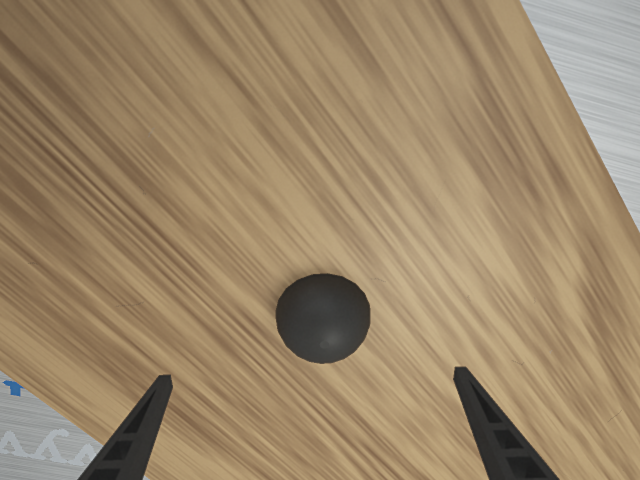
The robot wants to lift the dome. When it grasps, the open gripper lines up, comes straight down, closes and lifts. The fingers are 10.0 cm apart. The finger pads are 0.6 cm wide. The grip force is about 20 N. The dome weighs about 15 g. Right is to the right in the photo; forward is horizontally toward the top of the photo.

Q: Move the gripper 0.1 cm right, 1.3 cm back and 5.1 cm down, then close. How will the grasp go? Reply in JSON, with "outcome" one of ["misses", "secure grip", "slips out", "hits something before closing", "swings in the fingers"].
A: {"outcome": "secure grip"}

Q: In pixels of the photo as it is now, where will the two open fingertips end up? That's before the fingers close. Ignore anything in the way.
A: [207, 324] and [422, 319]

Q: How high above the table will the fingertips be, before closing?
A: 0.7 cm
